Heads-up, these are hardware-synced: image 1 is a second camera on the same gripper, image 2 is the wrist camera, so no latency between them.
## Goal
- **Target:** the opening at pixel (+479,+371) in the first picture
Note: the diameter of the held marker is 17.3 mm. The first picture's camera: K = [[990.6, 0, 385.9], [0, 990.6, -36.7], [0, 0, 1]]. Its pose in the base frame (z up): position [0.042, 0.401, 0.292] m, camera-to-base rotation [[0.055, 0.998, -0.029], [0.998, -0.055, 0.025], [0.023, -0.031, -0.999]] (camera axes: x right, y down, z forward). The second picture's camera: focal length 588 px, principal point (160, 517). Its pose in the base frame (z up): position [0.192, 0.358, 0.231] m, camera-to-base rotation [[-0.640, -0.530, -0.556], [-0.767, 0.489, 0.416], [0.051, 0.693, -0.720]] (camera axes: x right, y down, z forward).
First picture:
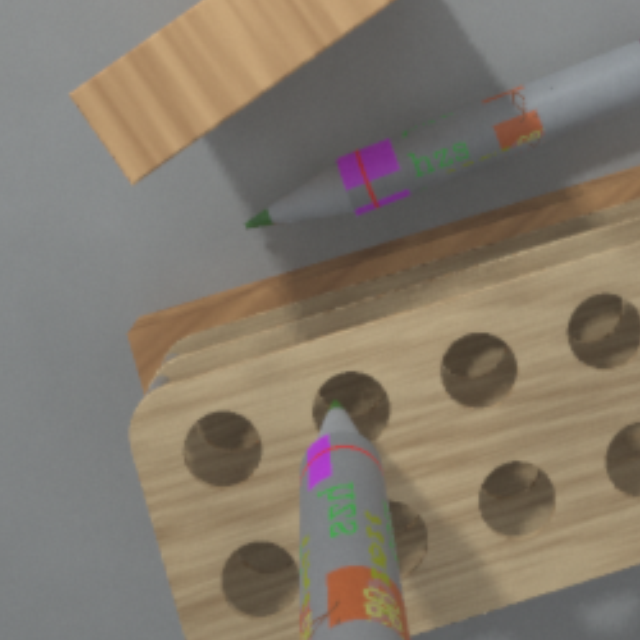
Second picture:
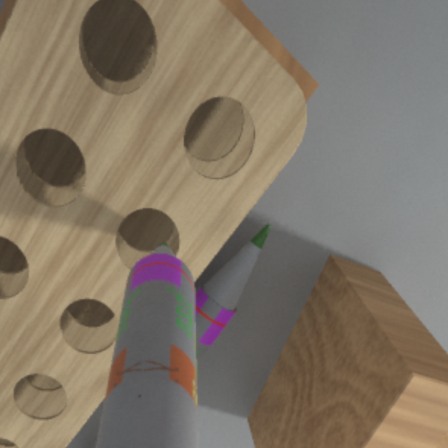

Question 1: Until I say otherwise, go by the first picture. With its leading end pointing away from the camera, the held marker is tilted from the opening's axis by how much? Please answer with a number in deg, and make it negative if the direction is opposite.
-3
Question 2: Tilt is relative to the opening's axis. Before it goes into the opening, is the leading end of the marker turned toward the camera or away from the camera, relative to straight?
toward
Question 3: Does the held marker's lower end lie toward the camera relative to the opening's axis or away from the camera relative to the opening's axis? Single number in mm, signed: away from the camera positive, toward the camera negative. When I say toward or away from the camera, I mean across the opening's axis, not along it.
2
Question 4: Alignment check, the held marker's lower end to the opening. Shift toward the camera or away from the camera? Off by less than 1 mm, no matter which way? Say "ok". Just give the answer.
toward
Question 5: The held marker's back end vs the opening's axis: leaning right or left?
right
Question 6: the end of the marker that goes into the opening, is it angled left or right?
left
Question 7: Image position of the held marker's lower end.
(335, 403)
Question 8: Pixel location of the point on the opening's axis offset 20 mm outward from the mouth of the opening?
(489, 406)
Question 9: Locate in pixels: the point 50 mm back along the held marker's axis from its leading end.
(345, 527)
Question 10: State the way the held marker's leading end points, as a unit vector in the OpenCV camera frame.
[-0.09, -0.02, 1.00]
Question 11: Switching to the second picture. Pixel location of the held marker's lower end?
(164, 245)
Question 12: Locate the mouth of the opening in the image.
(89, 327)
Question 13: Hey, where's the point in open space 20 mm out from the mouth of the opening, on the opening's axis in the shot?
(86, 358)
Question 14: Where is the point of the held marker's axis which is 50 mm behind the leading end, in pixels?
(157, 323)
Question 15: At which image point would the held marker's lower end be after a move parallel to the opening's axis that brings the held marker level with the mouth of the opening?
(163, 242)
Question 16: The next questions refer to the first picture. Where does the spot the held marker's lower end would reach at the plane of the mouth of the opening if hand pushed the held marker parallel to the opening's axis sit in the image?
(335, 399)
